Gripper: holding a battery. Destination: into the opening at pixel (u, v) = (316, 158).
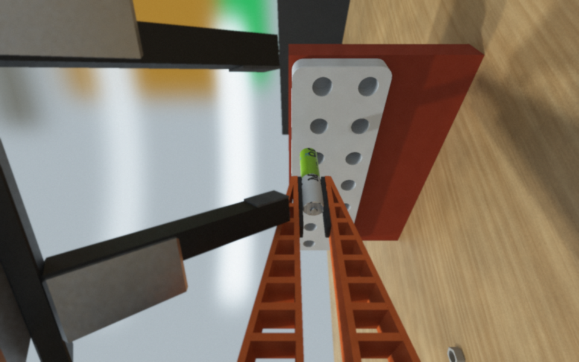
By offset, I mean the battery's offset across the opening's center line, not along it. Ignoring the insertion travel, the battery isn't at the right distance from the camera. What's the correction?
Move it farther from the camera.
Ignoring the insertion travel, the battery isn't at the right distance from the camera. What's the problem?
It's too close to the camera.
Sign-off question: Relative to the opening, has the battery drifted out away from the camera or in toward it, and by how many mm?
In toward the camera, 16 mm
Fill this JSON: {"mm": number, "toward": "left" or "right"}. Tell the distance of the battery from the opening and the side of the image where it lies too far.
{"mm": 5, "toward": "left"}
